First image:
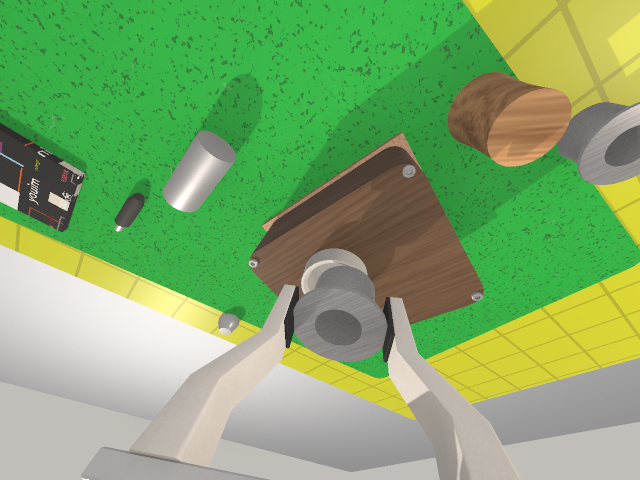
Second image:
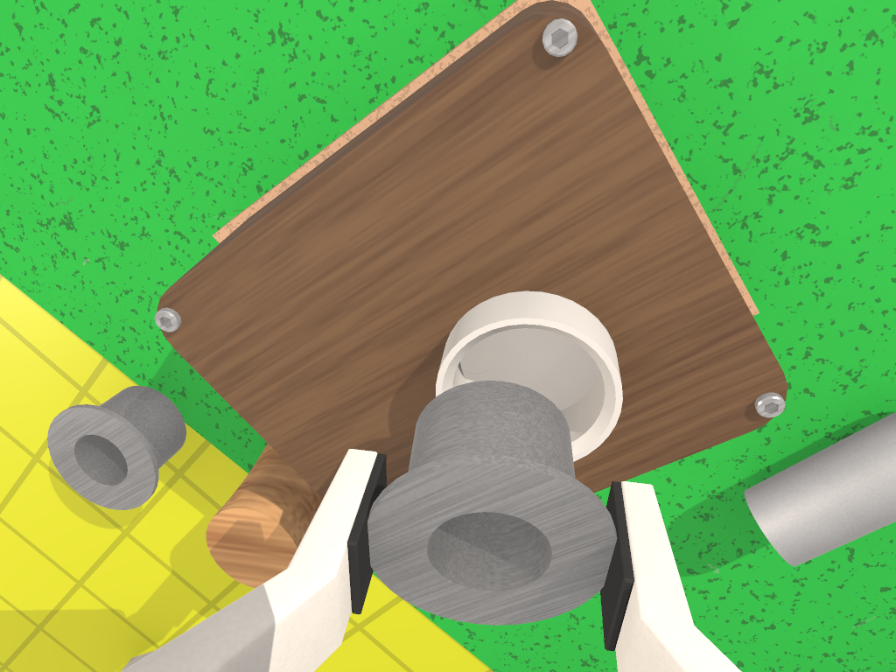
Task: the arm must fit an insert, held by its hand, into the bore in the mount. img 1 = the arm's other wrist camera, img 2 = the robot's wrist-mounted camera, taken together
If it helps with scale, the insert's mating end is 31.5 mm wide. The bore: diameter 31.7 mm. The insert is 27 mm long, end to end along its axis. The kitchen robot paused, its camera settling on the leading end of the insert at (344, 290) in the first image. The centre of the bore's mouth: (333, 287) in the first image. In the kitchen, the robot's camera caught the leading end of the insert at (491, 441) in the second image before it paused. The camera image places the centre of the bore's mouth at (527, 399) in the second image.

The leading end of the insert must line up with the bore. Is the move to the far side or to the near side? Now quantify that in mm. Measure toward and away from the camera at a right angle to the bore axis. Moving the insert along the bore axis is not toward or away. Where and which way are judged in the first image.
far side, 5.7 mm

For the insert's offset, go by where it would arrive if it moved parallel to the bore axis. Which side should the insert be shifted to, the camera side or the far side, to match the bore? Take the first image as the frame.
The far side, 5.7 mm.

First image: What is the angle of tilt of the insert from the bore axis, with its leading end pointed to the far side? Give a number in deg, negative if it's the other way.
+4

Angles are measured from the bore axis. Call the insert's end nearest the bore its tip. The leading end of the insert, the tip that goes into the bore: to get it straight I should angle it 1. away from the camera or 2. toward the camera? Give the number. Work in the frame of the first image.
2

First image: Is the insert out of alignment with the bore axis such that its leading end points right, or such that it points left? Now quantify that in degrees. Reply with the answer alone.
right, 4 degrees

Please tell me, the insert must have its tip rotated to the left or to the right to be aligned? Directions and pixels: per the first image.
To the left.
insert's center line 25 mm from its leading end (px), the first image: (338, 325)
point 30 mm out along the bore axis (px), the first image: (327, 329)
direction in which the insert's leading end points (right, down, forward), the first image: [0.19, -0.44, 0.88]
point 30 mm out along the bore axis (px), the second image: (522, 504)
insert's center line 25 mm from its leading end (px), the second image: (489, 544)
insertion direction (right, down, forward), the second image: [0.14, -0.51, 0.85]
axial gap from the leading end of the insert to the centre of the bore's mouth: 8.0 mm
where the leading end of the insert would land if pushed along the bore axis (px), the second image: (494, 417)
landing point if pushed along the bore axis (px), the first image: (345, 281)
